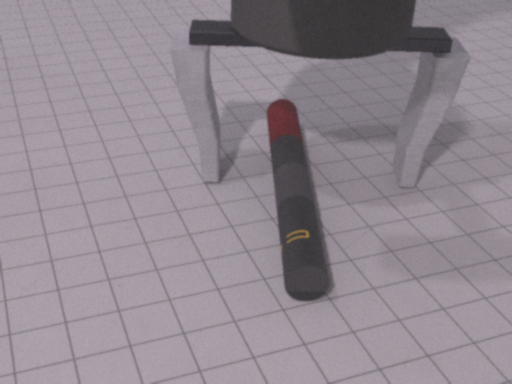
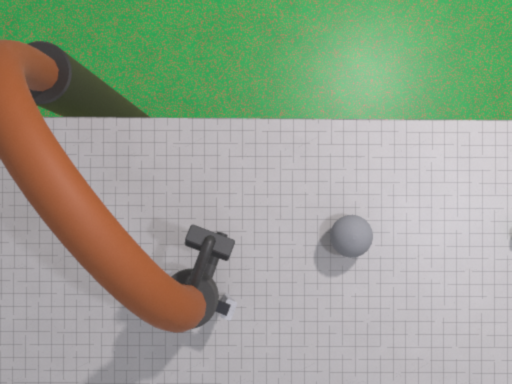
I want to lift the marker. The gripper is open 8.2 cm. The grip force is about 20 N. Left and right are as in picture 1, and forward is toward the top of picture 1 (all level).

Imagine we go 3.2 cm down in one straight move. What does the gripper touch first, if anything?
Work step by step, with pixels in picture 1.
Path of the gripper's tip: (307, 172) to (303, 229)
Height above the table: 0.2 cm to -3.0 cm
After 0.3 cm, a finger hits the table at (217, 186).
Answer: The table
